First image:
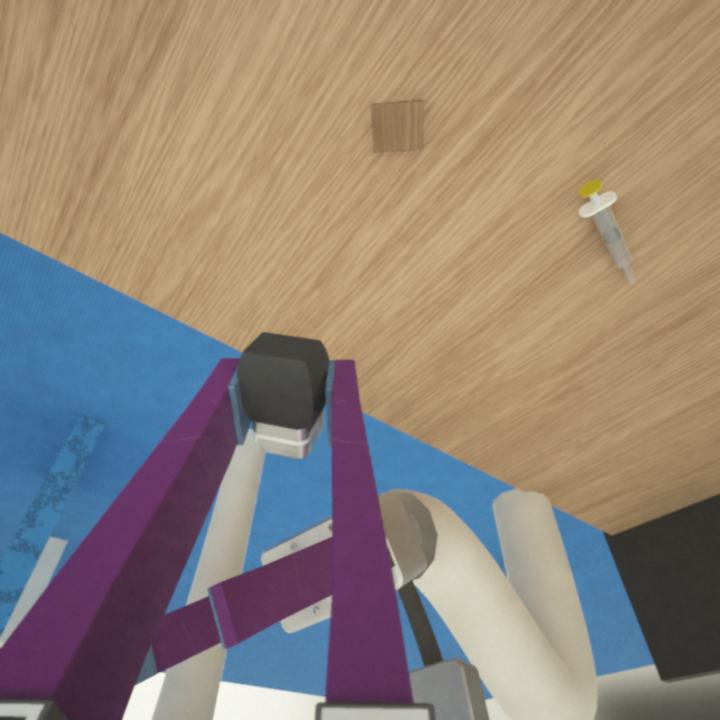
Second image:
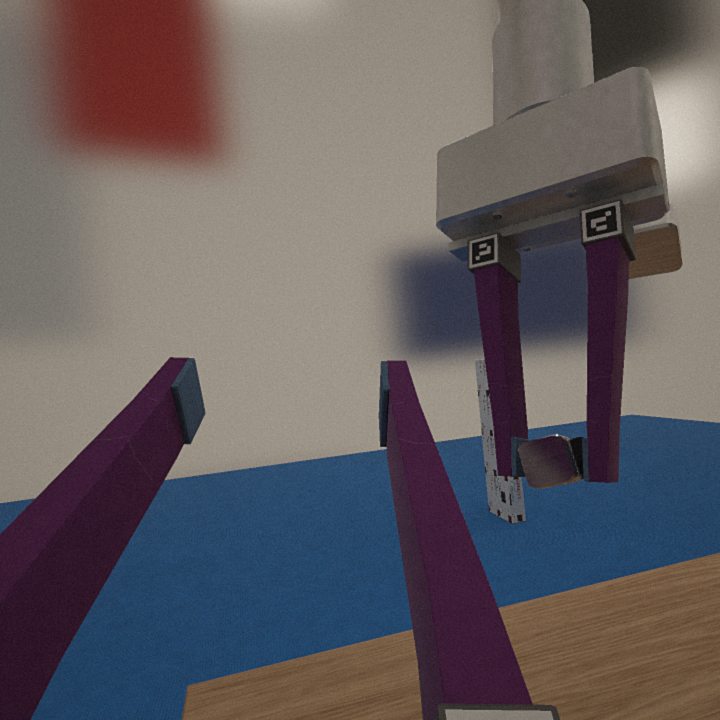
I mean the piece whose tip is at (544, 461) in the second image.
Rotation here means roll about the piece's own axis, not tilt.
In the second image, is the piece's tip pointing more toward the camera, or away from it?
Toward

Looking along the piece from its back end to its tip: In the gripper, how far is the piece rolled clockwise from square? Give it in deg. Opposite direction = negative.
15

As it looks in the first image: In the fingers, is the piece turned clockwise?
Yes
